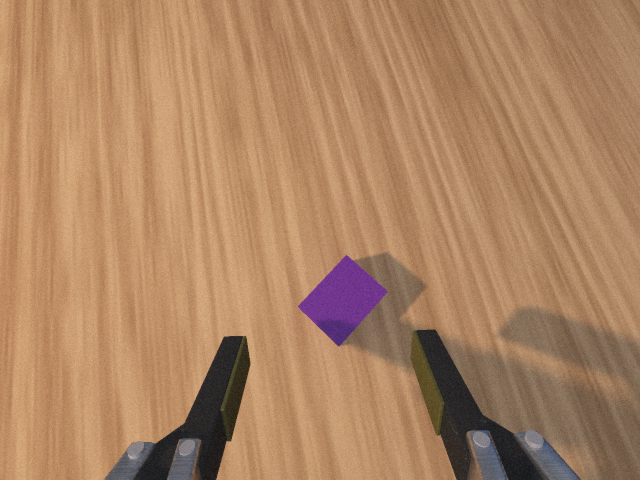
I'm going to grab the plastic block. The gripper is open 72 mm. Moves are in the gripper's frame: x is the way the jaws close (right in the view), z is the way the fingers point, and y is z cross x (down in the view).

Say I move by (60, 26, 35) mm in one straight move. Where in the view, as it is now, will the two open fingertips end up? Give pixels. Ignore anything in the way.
(372, 341) and (501, 336)

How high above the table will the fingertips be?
0 mm

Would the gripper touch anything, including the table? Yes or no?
Yes

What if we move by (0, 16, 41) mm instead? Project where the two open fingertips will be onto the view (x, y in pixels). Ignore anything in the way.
(265, 322) and (391, 318)

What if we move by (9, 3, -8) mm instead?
(266, 367) and (435, 362)

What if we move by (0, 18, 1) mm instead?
(253, 380) and (408, 375)
